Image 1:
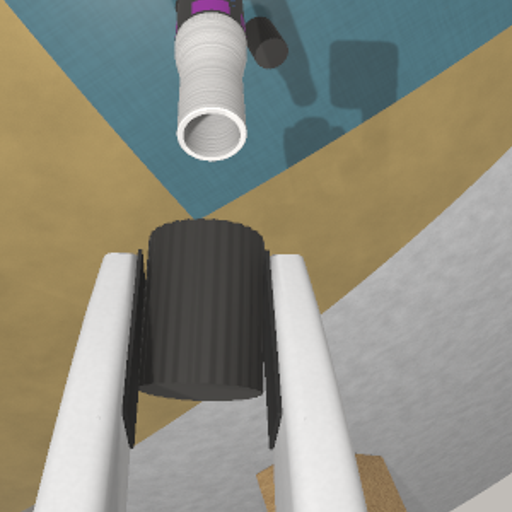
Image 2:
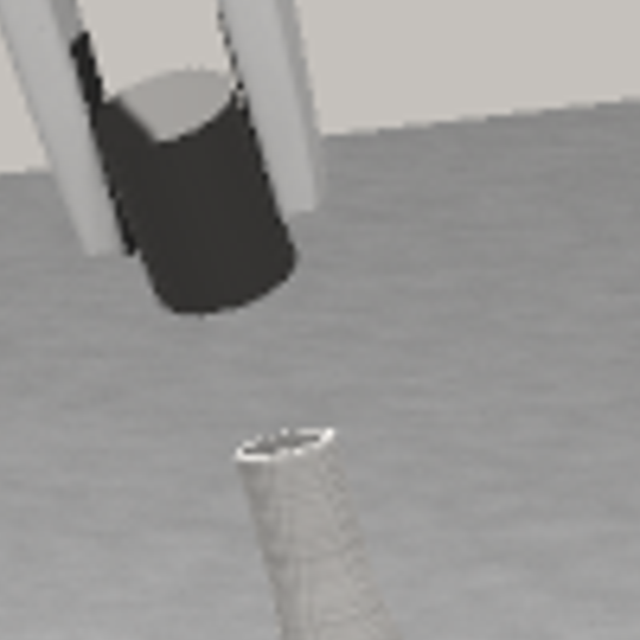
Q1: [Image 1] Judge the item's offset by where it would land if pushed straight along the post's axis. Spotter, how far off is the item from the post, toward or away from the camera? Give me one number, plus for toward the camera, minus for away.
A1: -4 mm

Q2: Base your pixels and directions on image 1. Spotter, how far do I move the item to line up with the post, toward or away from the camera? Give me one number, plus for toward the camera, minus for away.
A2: +4 mm

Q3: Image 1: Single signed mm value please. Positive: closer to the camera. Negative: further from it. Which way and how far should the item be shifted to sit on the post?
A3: 4

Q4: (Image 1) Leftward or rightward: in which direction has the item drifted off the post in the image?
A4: Leftward

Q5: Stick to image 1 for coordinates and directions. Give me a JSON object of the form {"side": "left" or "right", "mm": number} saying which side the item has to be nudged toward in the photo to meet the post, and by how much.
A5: {"side": "right", "mm": 1}

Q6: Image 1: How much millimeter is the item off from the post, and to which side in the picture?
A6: 1 mm to the left

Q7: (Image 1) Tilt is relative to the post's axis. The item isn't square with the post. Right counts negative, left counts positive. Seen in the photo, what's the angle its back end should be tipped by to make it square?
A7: -2°

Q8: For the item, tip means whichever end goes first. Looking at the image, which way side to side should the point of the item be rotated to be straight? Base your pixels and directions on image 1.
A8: Left

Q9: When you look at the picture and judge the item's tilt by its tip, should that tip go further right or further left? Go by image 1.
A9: The tip should go further left.

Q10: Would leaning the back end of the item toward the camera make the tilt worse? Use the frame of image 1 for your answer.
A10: No

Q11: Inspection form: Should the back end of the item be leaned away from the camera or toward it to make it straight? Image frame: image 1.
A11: The back end should be leaned 19° toward the camera.
